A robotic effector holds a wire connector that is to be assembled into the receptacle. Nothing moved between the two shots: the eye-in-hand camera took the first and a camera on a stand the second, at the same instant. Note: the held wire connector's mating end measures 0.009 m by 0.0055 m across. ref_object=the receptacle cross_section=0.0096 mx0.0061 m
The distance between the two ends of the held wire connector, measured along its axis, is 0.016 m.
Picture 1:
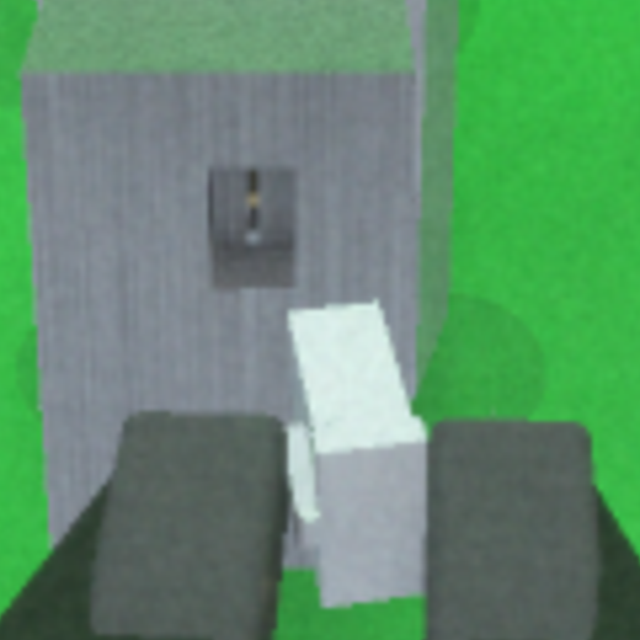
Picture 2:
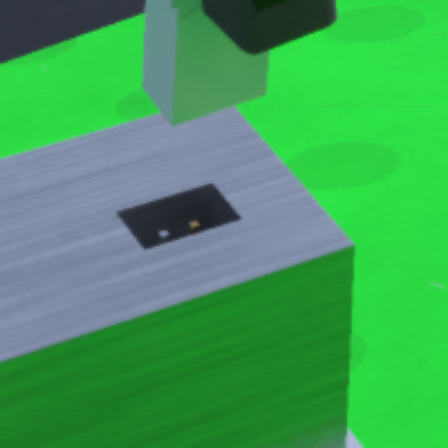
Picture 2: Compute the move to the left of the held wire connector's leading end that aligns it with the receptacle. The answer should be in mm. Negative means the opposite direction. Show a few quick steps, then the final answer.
Tip at [203, 93], receptacle at [179, 215]
Gap along the axis ≈ 16.9 mm
Pushed straight in, it lands at [202, 249]
Its miss has a component of 23.9 px to the right
Scale that way ≈ 11.32 px/mm
Offset = 23.9 / 11.32 = 2.1 mm
Answer: 2.1

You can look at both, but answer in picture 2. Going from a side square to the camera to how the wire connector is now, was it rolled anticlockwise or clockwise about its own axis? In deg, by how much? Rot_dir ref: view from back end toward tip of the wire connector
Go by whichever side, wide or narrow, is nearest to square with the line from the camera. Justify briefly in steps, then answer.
Across its tip, its midline runs from [156, 109] to [250, 78]
Square to the camera, that would run from [150, 91] to [256, 96]
So it's rolled about 30° anticlockwise
Answer: 30 deg anticlockwise

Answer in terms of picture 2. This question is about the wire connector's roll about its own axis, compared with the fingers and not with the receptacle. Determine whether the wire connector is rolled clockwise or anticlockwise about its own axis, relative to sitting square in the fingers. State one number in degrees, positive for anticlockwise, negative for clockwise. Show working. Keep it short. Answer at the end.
Across its tip, its midline runs from [156, 109] to [250, 78]
Square in the fingers, that would run from [155, 108] to [251, 79]
So it's rolled about 2° anticlockwise
Answer: 2

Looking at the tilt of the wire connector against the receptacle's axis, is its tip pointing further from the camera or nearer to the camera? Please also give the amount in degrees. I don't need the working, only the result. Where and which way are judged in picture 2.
7 deg further

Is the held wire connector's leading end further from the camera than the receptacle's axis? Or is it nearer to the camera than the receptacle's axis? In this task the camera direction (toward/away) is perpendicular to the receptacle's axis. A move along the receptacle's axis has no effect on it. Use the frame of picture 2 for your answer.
nearer

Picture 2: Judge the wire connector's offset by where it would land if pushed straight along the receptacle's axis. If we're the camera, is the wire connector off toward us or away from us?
toward us
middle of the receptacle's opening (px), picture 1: [252, 229]
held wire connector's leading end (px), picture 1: [334, 366]
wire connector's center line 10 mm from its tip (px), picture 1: [359, 463]
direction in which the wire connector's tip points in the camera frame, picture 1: [-0.21, -0.41, 0.89]
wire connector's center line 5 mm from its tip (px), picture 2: [206, 49]
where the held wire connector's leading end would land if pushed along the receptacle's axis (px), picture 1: [330, 231]

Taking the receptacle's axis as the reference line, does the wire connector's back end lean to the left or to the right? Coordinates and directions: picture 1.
right

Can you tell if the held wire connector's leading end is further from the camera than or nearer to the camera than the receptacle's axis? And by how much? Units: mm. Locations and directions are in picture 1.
0.2 mm further
